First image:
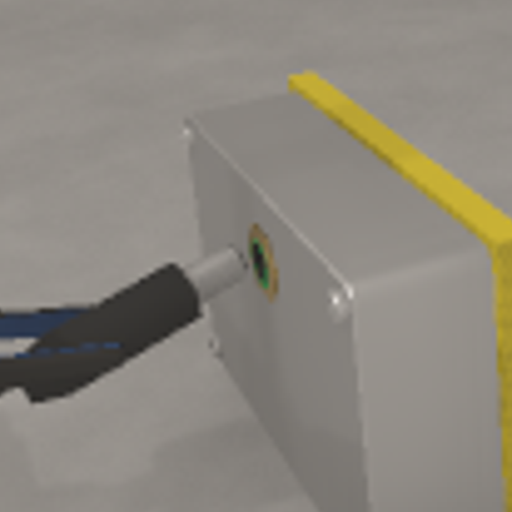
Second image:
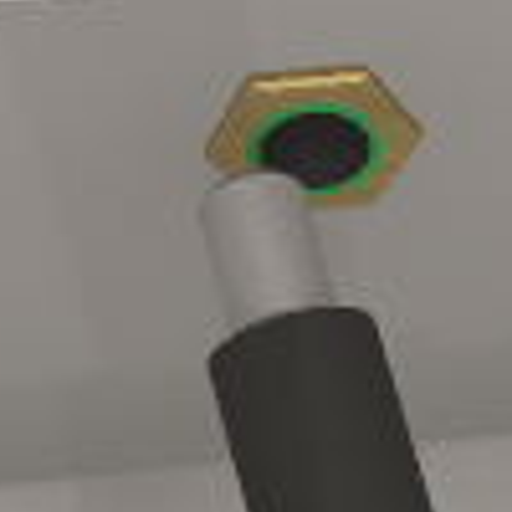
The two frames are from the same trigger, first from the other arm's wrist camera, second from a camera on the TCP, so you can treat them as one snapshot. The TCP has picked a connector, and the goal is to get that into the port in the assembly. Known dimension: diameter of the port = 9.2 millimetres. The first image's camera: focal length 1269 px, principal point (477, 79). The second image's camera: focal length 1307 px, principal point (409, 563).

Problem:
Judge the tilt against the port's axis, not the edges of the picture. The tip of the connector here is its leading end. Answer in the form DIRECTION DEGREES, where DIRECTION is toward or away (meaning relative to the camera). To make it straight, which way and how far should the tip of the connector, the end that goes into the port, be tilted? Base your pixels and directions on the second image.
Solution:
away 11.5
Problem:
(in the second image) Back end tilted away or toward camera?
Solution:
away
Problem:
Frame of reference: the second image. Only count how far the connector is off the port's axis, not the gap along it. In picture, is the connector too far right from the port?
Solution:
No
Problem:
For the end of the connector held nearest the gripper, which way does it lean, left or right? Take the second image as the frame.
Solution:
right
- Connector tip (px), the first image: (240, 258)
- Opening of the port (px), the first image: (259, 263)
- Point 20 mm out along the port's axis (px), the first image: (170, 287)
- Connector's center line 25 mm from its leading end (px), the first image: (140, 316)
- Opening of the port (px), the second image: (315, 151)
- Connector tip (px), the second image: (246, 188)
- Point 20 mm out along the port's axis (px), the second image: (336, 360)
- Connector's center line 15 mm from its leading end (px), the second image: (295, 358)
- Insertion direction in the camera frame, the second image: [-0.11, -0.91, 0.39]
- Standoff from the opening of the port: 2.7 mm
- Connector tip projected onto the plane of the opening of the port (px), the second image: (244, 162)
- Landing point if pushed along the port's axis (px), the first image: (251, 255)
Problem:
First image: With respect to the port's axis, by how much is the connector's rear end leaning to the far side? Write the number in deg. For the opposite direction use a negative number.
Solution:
-3.6
